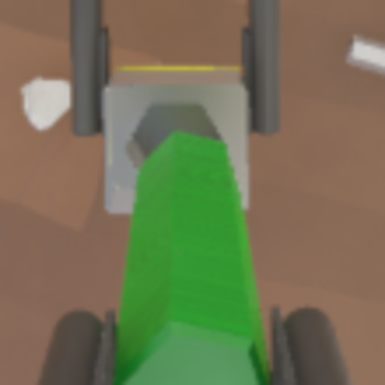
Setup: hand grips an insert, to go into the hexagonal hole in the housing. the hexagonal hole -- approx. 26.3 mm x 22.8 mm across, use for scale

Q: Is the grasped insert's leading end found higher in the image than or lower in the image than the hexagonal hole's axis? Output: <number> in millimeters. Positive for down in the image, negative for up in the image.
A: 0.4

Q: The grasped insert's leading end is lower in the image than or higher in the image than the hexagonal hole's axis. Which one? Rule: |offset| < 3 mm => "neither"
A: neither

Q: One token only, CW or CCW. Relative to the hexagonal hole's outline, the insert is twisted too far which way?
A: CW

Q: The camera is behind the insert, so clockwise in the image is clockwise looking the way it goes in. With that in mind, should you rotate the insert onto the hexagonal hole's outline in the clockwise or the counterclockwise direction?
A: Rotate it in the counterclockwise direction.

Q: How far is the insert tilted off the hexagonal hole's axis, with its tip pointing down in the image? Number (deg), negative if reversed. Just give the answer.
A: -2

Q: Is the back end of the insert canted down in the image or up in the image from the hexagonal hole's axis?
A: Down
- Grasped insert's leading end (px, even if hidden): [189, 178]
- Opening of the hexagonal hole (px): [175, 148]
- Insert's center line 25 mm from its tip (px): [189, 214]
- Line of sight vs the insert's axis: 17°

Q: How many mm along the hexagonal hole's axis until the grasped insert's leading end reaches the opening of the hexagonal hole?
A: Can't tell exactly from nearly end-on: roughly 23 to 53 mm. A side view would settle it.
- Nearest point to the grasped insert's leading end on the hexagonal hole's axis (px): [174, 176]
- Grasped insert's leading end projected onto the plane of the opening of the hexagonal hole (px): [189, 150]
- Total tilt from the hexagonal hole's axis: 2°
